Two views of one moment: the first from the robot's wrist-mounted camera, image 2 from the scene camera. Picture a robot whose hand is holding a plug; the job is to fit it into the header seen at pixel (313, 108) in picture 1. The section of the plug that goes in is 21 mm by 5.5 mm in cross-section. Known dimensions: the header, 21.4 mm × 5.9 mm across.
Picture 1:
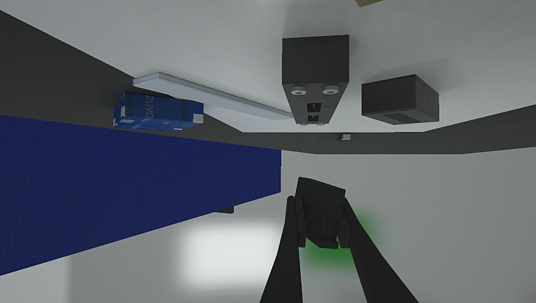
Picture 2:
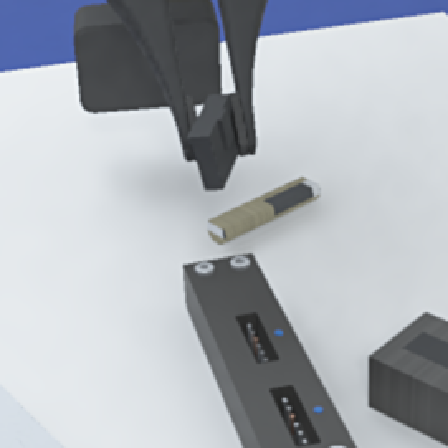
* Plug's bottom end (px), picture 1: (320, 182)
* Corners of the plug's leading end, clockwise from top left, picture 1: (298, 176), (311, 178), (346, 189), (330, 187)
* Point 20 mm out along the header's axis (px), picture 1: (313, 152)
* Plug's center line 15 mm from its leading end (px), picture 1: (311, 228)
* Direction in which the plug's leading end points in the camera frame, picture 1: [0.19, -0.98, 0.01]
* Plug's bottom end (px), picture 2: (223, 169)
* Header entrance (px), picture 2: (256, 337)
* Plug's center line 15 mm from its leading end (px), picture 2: (210, 121)
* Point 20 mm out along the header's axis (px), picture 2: (254, 271)
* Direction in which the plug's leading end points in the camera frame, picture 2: [0.28, 0.84, 0.47]
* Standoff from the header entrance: 30.9 mm
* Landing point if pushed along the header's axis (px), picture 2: (228, 266)
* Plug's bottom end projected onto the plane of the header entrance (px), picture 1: (320, 87)
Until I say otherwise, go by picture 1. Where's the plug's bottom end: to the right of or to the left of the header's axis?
Right
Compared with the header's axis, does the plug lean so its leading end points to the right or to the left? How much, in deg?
Right, 11 degrees
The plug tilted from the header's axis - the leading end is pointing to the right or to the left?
Right
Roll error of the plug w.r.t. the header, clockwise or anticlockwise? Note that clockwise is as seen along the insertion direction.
Clockwise
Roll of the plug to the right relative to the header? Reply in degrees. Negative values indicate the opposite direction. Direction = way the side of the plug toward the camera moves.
29
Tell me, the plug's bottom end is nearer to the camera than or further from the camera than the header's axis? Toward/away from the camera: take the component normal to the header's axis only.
Nearer
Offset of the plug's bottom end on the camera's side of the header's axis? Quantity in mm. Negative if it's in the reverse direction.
34.5
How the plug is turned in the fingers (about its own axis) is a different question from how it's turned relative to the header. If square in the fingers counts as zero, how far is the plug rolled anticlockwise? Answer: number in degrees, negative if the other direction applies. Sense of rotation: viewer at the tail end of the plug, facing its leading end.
-22
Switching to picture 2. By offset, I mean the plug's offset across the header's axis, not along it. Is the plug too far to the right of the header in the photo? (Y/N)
N
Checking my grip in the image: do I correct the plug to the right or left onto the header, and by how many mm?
Right, 6.7 mm
